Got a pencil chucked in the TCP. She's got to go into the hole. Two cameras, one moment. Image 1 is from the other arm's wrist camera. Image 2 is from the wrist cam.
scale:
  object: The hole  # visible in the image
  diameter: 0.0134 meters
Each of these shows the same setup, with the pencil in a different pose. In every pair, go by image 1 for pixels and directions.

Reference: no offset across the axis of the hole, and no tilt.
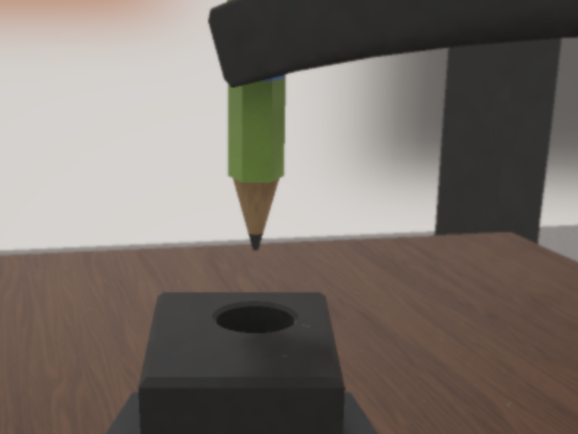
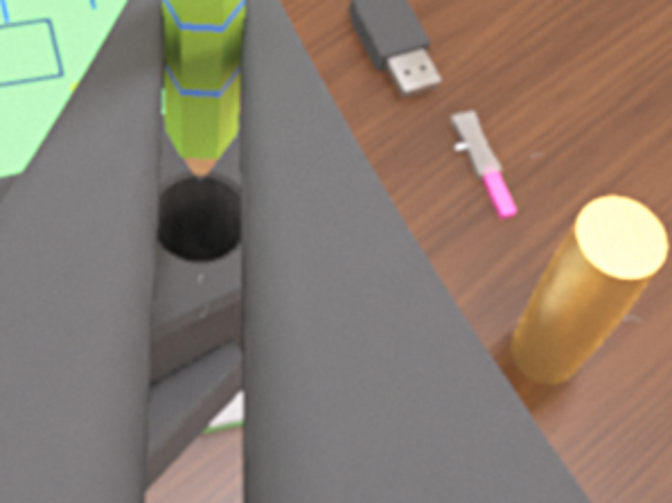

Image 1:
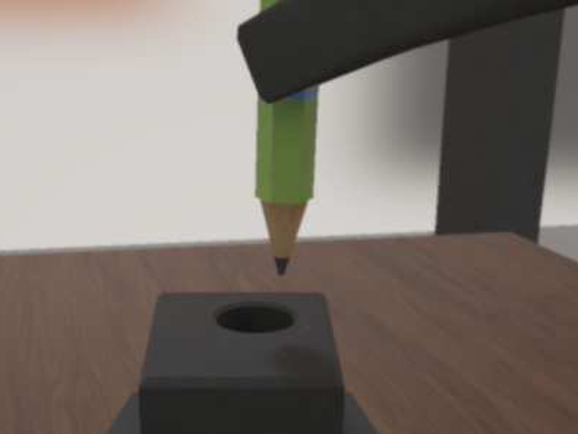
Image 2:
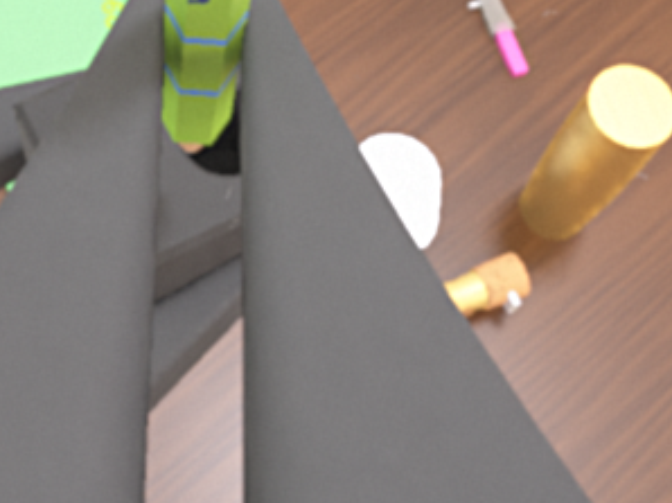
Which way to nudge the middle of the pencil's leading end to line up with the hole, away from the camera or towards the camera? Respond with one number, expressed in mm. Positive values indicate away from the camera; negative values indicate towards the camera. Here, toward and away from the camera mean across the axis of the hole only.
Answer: +8
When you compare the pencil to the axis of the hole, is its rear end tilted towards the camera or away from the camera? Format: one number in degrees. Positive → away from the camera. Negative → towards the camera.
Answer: +2
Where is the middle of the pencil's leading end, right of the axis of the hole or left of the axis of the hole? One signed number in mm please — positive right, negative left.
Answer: +4
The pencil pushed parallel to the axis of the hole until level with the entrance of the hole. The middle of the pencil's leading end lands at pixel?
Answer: (280, 334)
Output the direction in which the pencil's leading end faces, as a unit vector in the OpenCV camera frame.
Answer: [-0.02, 0.91, 0.41]
